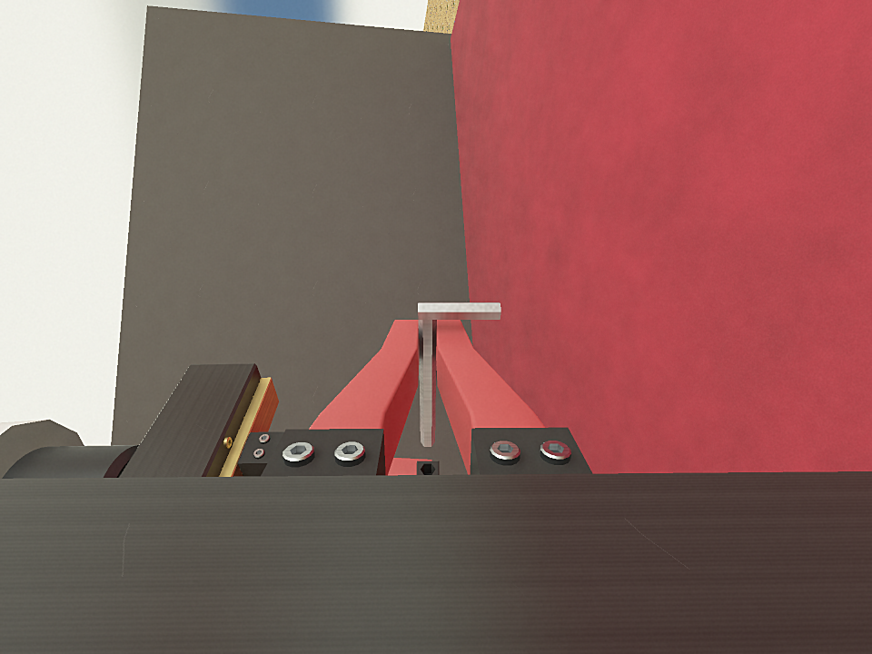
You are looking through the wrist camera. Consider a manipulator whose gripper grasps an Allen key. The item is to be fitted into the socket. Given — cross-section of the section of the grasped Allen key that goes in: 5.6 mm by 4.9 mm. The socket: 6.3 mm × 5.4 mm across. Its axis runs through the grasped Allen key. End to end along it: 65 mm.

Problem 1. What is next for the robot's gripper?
It's lined up and straight, so slide it straight in.

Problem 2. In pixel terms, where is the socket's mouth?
(427, 469)

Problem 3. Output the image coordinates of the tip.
(427, 442)

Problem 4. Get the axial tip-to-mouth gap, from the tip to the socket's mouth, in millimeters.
17.5 mm

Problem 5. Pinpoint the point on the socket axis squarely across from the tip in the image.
(427, 442)

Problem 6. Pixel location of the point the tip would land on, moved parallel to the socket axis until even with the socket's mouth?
(427, 469)
